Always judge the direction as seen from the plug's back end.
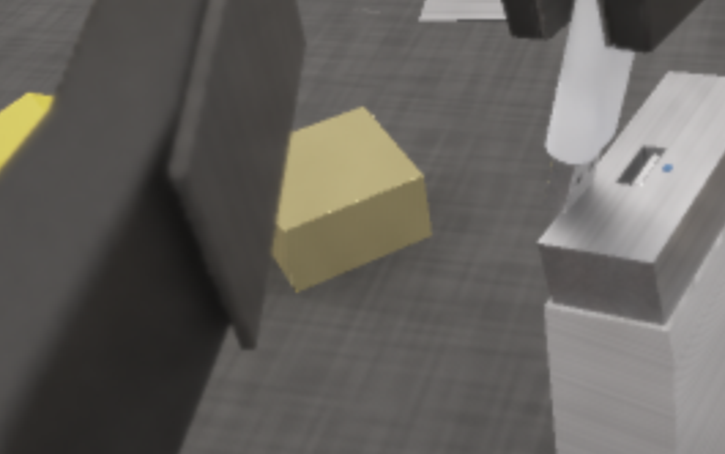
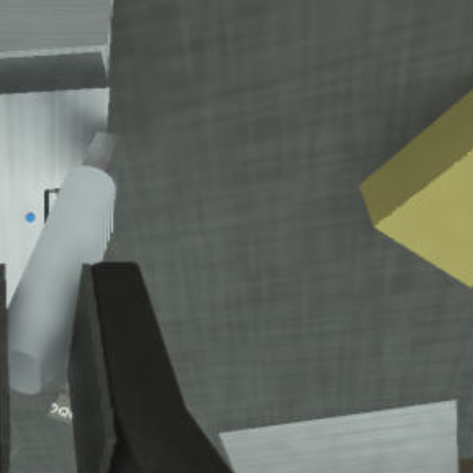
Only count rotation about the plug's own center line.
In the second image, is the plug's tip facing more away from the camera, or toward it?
Away
